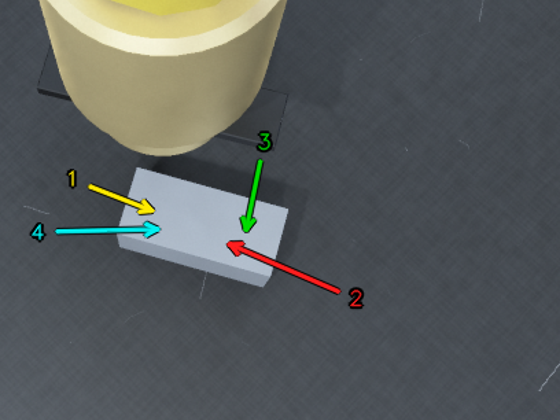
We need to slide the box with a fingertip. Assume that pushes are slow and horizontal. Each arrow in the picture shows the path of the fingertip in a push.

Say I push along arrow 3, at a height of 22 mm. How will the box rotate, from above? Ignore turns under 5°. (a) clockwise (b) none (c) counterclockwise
a
